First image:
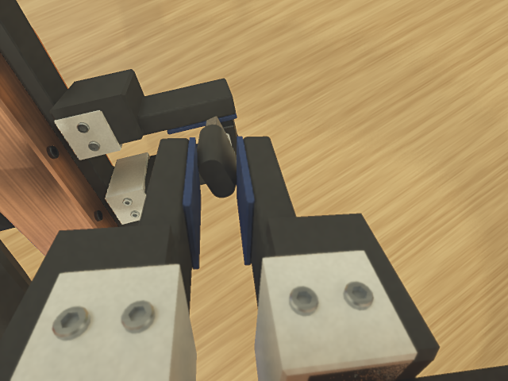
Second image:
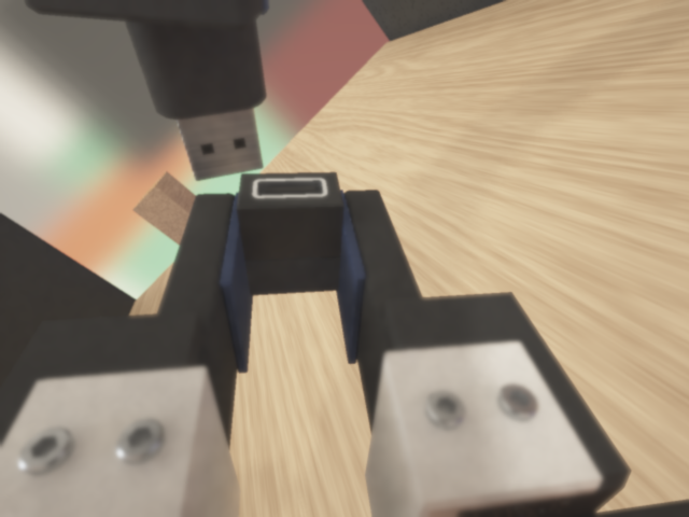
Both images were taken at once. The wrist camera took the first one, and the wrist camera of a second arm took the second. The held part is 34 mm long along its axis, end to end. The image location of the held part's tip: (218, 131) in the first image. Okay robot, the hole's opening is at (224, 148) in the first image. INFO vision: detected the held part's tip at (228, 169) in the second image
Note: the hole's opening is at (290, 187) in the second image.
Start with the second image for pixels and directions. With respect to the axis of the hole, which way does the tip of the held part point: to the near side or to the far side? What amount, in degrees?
1° to the far side
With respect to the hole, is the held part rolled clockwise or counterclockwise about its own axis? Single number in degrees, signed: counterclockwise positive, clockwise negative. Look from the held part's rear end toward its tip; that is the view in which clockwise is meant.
14
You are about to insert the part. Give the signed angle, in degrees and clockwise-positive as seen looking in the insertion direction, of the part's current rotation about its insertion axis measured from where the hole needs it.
-14°
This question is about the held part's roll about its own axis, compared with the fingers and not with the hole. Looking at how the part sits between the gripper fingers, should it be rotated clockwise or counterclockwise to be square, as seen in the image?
Clockwise
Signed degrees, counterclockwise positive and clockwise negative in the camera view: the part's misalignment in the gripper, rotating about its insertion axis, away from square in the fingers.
25°
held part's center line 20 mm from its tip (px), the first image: (217, 156)
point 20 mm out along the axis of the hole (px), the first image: (227, 176)
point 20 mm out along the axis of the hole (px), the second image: (285, 79)
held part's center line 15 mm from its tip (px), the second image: (208, 84)
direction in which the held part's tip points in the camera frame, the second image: [-0.01, 0.71, 0.70]
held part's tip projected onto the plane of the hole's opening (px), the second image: (232, 189)
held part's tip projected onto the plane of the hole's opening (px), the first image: (218, 126)
